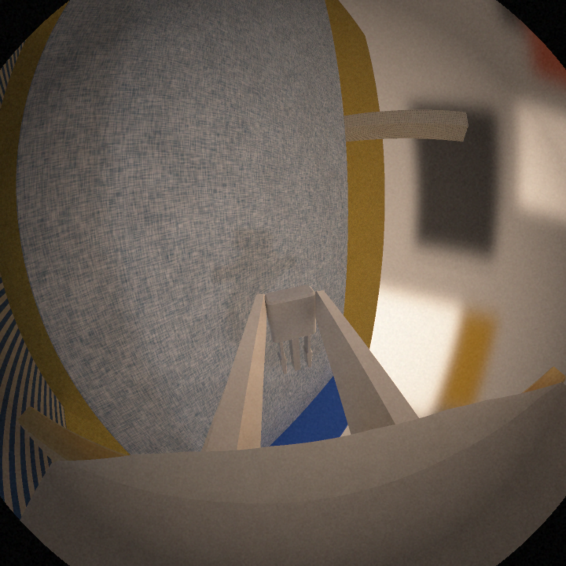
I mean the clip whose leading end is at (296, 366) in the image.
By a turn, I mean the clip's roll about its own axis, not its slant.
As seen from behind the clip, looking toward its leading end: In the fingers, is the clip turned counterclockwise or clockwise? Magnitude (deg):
counterclockwise, 12°
